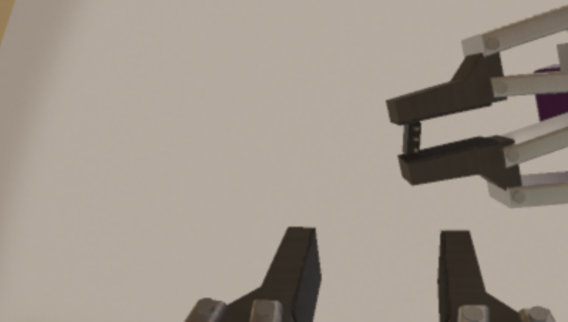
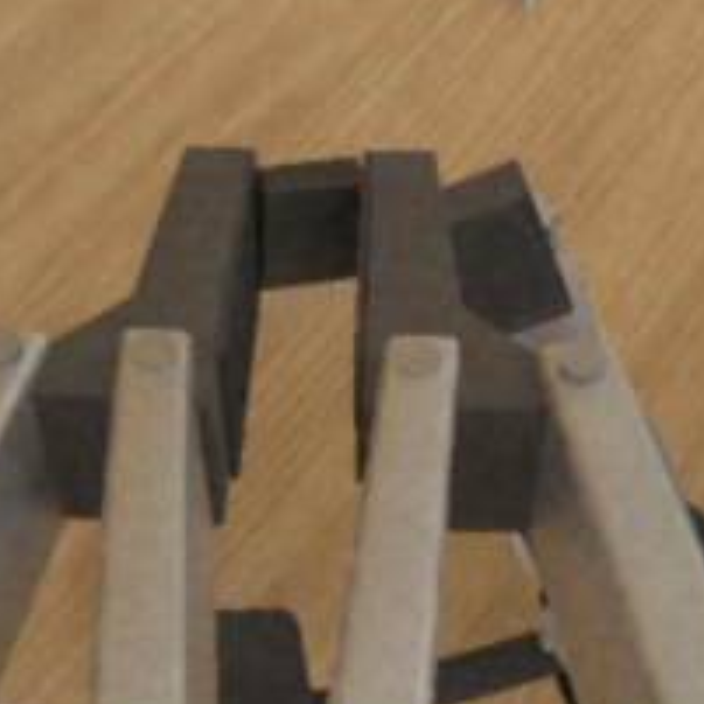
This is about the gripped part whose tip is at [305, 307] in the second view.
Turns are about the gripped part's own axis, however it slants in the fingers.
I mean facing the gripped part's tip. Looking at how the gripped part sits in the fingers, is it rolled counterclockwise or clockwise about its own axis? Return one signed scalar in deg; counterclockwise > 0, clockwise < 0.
-16

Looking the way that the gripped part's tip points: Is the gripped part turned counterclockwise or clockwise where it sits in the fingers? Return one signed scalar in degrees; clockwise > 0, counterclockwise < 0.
-16

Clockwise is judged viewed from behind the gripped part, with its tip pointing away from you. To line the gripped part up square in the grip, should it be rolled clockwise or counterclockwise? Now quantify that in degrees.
clockwise, 16 degrees

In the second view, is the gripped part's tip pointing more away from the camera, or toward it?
away
